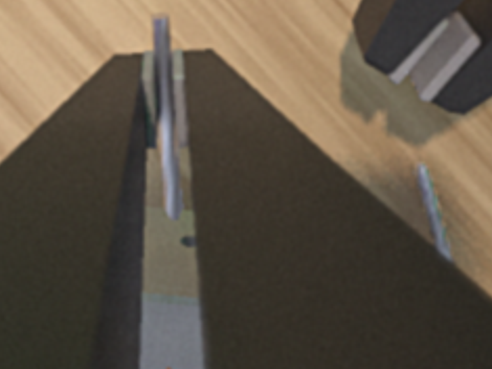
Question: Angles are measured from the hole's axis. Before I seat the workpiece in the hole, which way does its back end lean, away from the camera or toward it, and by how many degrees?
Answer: Toward the camera, by 6 degrees.
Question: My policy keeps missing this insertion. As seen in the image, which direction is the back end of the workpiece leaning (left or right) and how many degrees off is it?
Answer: Left, 6 degrees
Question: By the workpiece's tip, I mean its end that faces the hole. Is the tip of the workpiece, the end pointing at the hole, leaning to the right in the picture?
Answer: Yes
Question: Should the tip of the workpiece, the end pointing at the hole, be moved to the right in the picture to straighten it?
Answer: No
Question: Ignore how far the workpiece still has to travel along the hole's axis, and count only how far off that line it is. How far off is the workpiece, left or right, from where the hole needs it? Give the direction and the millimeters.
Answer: 3.9 mm left
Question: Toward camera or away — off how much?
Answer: 7.6 mm toward the camera.
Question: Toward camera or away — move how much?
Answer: 7.6 mm away from the camera.
